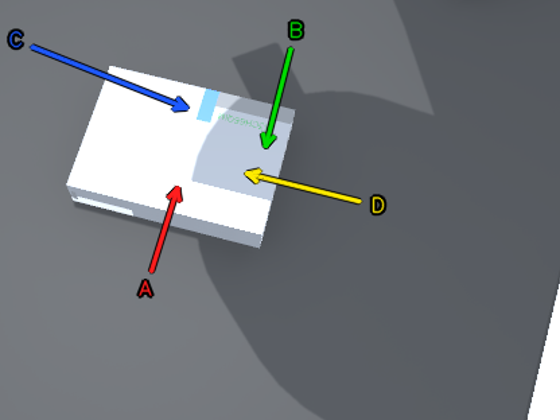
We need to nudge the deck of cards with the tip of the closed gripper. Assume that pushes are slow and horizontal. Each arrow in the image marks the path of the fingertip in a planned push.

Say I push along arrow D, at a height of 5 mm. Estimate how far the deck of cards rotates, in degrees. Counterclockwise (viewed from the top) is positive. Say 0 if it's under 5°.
0
